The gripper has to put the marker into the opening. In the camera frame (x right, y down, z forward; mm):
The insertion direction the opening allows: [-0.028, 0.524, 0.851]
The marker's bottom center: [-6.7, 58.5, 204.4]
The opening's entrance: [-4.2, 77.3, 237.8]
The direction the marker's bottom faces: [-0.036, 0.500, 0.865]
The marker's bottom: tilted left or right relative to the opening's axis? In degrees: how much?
0°

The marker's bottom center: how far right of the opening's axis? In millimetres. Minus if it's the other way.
-4

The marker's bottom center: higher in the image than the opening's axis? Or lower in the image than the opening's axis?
Lower

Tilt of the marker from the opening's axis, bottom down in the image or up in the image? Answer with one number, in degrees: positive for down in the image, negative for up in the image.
-2
